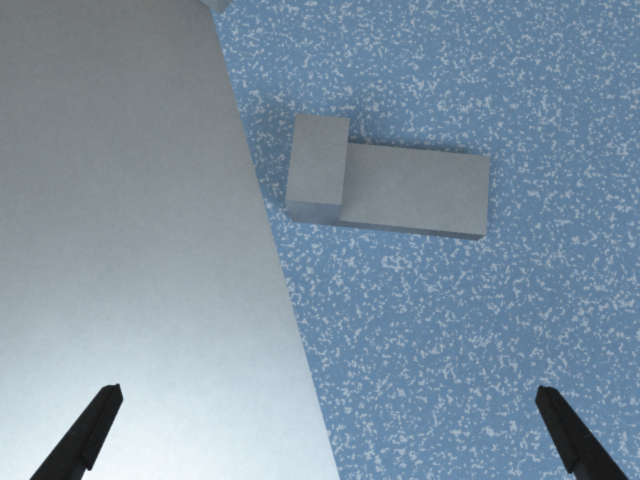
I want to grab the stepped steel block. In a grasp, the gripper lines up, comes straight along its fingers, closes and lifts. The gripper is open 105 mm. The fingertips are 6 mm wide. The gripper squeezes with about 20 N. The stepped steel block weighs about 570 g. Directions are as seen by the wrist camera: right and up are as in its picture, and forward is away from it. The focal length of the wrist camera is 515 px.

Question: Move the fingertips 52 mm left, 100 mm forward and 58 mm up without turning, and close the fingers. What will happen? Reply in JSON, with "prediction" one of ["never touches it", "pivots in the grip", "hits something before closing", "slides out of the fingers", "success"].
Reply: {"prediction": "hits something before closing"}
